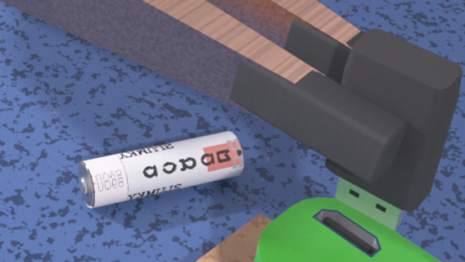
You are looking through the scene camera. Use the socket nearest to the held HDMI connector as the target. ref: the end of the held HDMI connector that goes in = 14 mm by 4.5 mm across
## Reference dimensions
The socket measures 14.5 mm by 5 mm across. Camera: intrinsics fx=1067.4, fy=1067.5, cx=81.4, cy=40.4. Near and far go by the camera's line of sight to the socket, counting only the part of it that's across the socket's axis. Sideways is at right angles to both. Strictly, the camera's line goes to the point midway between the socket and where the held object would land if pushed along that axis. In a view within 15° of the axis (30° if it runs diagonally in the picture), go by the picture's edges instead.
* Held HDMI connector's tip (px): [369, 208]
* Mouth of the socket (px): [349, 230]
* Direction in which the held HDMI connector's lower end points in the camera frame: [-0.01, 0.79, 0.62]
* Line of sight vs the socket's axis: 46°
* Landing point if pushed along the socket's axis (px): [359, 239]
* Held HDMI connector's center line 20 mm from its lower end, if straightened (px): [391, 137]

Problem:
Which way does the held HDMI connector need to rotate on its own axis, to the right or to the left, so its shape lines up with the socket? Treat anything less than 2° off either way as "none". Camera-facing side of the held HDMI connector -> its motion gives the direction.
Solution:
Left

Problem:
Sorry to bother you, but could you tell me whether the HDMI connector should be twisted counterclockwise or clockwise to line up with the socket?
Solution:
Clockwise

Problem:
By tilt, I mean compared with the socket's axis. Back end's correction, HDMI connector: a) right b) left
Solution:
a

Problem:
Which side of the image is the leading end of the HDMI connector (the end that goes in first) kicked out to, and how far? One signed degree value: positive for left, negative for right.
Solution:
-2°

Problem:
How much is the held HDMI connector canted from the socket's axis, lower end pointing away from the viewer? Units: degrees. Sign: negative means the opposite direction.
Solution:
3

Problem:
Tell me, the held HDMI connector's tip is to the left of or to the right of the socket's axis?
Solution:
Right

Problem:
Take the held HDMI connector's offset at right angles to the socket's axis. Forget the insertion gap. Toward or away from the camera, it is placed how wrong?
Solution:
Too much toward the camera

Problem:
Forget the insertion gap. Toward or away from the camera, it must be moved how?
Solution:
Away from the camera
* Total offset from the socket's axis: 3 mm
